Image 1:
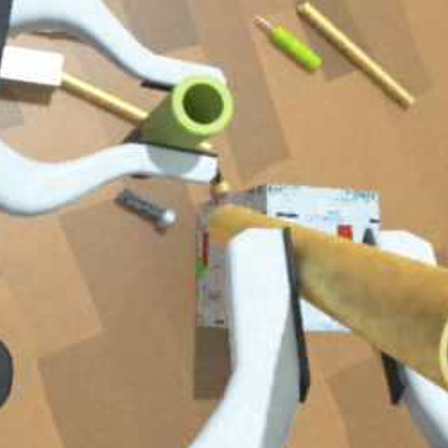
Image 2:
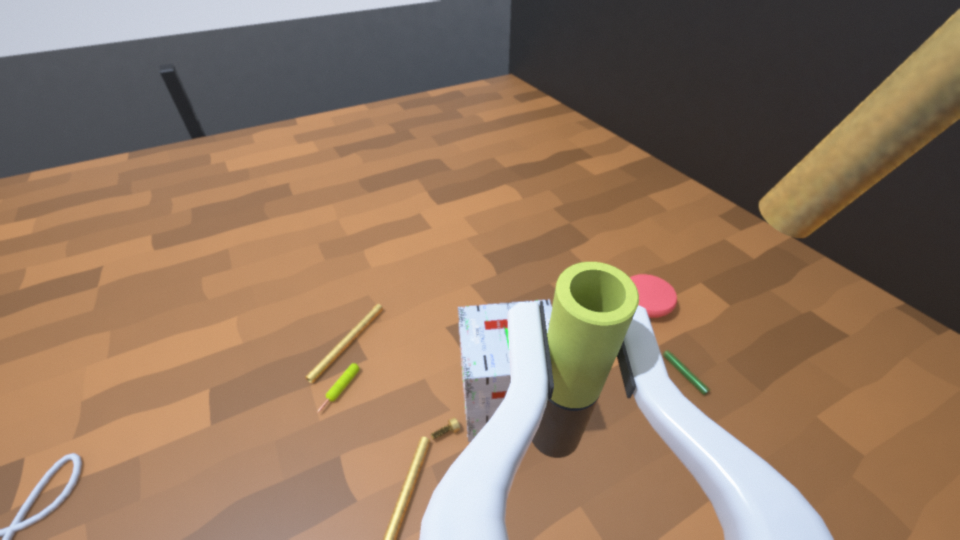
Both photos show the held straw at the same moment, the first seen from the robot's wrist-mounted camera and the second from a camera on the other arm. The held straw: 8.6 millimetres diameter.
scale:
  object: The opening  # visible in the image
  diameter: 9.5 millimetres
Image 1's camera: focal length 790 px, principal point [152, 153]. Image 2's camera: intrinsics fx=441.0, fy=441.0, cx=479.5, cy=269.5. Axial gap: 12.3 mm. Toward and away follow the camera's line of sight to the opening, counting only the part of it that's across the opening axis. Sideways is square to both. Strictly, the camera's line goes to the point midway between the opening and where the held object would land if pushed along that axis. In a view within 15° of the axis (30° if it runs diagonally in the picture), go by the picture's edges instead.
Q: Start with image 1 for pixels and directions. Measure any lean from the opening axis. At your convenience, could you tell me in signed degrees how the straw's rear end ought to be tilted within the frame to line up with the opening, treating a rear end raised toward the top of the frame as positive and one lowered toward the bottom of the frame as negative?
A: +5°
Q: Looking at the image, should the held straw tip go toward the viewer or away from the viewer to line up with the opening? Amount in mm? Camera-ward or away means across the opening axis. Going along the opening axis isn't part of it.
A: away, 13.4 mm
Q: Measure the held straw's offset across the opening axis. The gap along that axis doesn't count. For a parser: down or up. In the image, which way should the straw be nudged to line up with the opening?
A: up
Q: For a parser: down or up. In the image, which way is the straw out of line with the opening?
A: down
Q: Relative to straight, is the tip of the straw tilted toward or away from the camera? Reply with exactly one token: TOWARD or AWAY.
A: AWAY
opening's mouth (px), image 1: [203, 103]
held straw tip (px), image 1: [228, 226]
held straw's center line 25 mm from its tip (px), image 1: [255, 238]
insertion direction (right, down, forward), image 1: [-0.24, 0.19, 0.95]
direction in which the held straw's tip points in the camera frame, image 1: [-0.08, 0.01, 1.00]
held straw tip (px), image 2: [785, 216]
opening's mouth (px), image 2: [597, 290]
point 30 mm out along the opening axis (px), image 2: [645, 131]
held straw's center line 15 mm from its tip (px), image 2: [873, 140]
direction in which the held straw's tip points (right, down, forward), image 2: [-0.19, 0.55, 0.81]
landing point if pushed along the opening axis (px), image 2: [749, 269]
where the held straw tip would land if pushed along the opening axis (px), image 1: [209, 232]
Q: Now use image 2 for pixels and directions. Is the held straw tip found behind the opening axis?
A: yes
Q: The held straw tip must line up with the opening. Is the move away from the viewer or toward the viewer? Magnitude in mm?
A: toward, 19.3 mm
